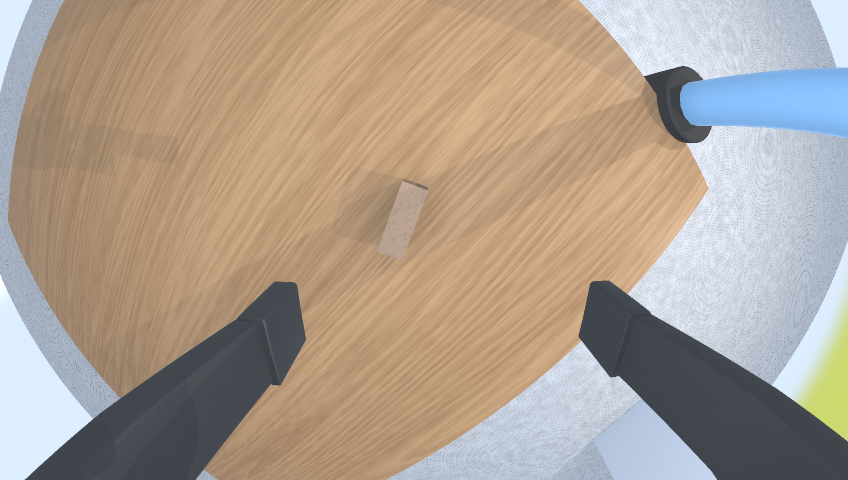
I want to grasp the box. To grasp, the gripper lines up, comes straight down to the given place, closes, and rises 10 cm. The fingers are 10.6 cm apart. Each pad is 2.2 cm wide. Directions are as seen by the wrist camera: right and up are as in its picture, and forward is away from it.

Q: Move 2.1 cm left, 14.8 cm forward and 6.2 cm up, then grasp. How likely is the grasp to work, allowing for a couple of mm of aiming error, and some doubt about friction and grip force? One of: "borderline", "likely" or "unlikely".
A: borderline

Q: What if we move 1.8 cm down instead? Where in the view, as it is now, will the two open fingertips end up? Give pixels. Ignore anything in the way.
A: (305, 358) and (579, 354)

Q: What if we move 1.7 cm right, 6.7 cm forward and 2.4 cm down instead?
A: (375, 327) and (552, 323)

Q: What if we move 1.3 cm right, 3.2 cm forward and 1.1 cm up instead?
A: (355, 274) and (577, 272)

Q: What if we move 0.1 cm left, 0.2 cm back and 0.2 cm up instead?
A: (296, 308) and (584, 306)

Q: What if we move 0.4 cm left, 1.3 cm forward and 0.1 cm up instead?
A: (303, 303) and (560, 302)

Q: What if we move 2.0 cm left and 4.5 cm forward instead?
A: (298, 291) and (506, 293)

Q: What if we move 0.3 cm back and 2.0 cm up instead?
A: (296, 259) and (590, 259)
